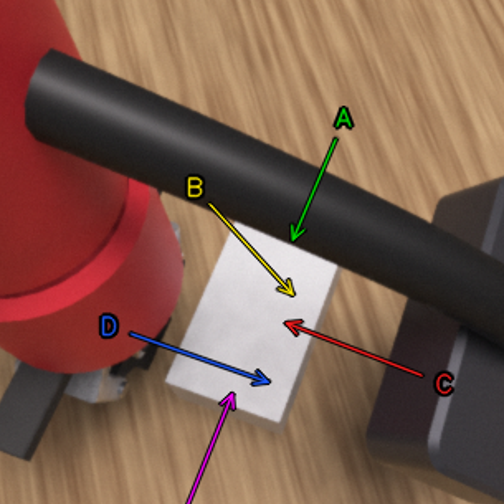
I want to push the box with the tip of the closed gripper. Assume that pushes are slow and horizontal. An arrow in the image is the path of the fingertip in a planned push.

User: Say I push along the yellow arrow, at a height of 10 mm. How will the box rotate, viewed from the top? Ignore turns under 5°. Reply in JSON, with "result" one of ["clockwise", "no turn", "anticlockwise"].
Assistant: {"result": "clockwise"}
